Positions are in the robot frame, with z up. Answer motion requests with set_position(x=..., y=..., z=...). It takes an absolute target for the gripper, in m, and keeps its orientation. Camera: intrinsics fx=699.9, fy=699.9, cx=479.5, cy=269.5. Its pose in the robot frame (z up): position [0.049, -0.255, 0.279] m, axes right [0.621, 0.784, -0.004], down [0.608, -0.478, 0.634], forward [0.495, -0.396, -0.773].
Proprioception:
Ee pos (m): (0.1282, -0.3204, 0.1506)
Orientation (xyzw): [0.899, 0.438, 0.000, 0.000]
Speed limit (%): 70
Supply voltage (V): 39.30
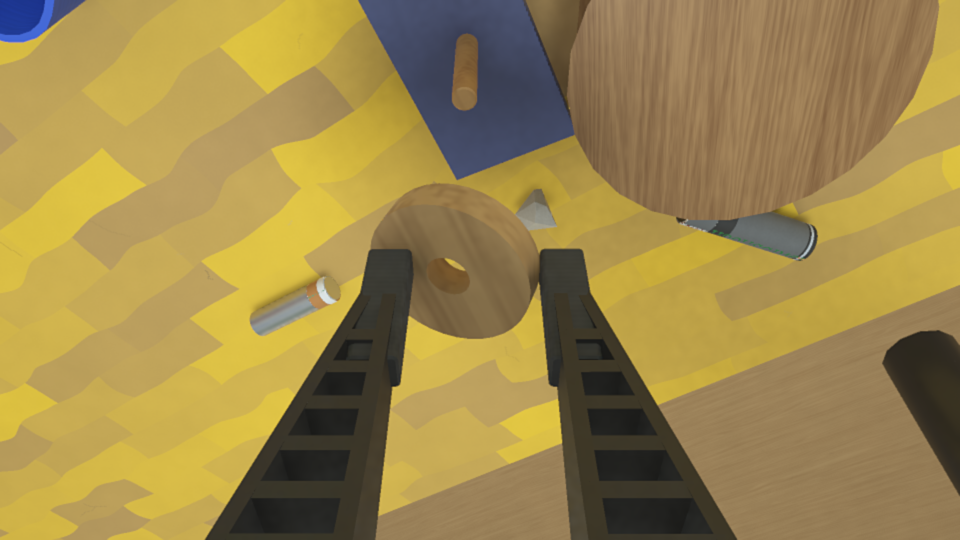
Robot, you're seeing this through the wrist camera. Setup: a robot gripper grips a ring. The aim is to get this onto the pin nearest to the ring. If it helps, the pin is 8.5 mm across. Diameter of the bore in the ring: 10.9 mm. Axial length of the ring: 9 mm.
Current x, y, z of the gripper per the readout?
(0.1282, -0.3204, 0.1506)
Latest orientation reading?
[0.899, 0.438, 0.000, 0.000]
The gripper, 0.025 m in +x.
set_position(x=0.1532, y=-0.3204, z=0.1506)
